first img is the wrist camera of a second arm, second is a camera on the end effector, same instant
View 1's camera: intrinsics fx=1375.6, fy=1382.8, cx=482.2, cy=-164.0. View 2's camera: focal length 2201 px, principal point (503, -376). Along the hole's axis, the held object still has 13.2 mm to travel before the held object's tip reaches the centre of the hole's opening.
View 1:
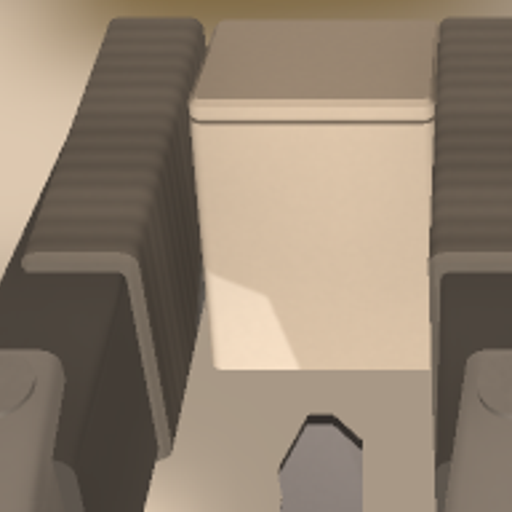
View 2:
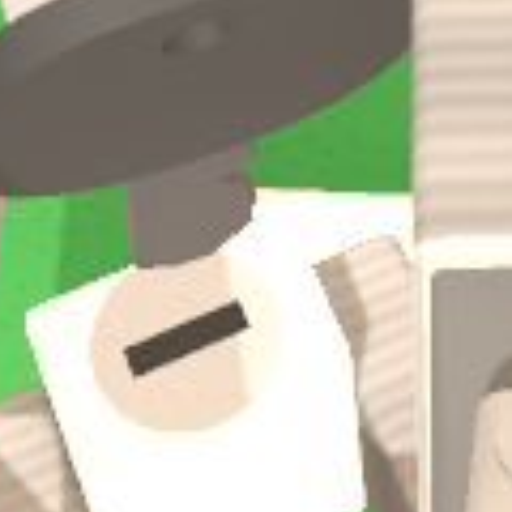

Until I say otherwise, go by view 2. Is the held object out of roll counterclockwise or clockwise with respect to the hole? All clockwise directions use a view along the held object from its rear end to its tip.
clockwise
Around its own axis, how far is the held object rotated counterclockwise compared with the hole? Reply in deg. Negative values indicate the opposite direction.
-4
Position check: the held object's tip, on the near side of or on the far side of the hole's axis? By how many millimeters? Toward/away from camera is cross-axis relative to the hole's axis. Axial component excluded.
0 mm
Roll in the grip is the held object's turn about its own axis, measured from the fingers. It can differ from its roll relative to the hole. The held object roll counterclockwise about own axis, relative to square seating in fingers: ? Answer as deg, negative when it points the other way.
20
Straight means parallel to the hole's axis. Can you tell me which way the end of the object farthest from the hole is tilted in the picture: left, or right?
Right
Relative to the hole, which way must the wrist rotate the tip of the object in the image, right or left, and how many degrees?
Right, 3 degrees
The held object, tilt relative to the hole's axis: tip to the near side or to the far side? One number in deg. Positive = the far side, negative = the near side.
13
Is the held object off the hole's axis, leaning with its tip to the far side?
yes
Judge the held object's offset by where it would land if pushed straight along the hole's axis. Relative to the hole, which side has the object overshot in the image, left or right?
Right
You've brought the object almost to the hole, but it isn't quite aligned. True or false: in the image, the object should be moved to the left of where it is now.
True
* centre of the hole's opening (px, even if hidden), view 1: (332, 314)
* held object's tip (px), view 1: (319, 419)
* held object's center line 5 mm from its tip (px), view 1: (320, 465)
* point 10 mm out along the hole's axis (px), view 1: (336, 394)
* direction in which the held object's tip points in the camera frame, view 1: [0.01, -0.99, -0.14]
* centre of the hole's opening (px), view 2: (186, 338)
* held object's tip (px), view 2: (193, 247)
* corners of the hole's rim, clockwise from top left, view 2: (122, 349), (238, 299), (250, 327), (133, 379)
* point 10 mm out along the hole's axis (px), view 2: (173, 277)
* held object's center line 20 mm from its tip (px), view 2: (192, 165)
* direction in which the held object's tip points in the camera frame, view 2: [-0.12, 0.50, 0.86]
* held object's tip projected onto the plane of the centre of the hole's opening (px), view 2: (209, 328)
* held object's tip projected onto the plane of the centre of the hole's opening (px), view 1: (314, 315)
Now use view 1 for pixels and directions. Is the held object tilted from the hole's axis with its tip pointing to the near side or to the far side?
far side
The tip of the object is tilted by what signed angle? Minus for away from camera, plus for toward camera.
-13°
